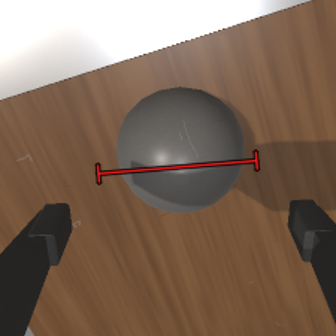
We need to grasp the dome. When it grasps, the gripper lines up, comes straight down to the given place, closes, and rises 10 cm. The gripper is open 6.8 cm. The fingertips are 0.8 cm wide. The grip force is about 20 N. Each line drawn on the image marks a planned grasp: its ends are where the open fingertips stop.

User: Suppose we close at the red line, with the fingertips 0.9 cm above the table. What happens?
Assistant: It's held firmly, and lifts cleanly.
